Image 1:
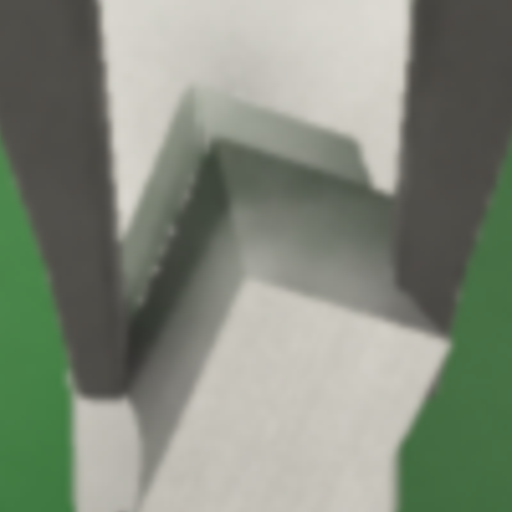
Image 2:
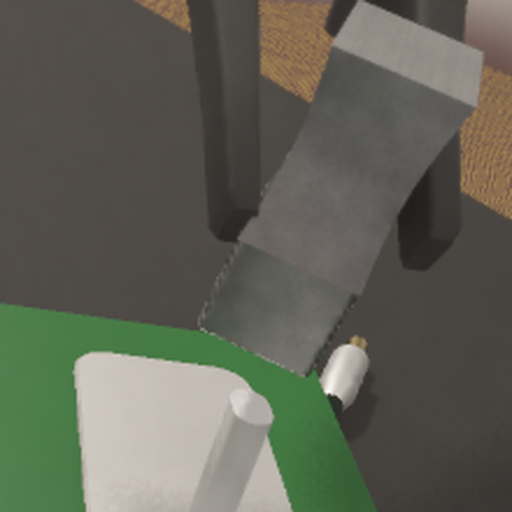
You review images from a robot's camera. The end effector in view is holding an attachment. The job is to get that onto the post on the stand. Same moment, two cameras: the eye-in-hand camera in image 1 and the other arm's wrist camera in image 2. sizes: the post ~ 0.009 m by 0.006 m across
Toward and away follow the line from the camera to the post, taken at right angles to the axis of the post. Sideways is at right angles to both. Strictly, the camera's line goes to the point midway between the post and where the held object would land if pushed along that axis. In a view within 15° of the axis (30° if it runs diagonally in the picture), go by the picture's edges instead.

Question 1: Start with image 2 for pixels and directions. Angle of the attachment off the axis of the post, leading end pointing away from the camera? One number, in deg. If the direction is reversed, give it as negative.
+3

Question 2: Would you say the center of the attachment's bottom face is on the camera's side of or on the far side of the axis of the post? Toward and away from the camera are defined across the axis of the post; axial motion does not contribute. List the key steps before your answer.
Image 2: leading end at (264,320), post at (251,406)
Image 1: leading end at (234,206), post at (237,228)
Let g be the gap along the axis, d the offset away from image 2's camera, and s the offset to the right in image 2
s ≈ -2.5 mm
In image 2 it looks 12.4 mm out along the axis: 0.86 g + 0.51 d + 0.01 s = 12.4
In image 1 it looks -2.0 mm out along the axis: 0.38 g - 0.87 d + 0.32 s = -2.0
Solving: g = 10.8 mm, d = 6.1 mm
=> far side

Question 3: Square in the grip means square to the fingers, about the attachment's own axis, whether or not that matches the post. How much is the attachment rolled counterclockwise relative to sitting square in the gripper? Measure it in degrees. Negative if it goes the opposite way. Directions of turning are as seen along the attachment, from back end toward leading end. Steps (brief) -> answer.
Across its leading end, its midline runs from (211,295) to (319,346)
Square in the fingers, that would run from (209,307) to (318,333)
So it's rolled about 23° clockwise
=> -23

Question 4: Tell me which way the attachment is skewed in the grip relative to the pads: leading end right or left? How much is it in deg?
left, 6 degrees

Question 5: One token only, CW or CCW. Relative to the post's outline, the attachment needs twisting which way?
CCW

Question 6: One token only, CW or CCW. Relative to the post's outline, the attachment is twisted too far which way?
CW

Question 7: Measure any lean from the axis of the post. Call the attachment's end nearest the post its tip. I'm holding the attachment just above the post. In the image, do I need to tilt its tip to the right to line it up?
Yes

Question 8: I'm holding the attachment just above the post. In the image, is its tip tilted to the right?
No
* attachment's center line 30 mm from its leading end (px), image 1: (272,375)
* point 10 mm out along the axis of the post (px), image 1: (236,269)
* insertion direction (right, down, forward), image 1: [0.00, -0.49, 0.87]
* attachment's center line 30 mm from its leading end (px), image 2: (370,126)
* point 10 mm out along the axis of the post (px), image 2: (273,349)
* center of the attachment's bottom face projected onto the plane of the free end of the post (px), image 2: (242,382)
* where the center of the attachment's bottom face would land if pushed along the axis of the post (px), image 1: (235,164)

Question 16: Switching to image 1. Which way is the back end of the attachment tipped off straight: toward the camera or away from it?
The back end is tipped away from the camera.
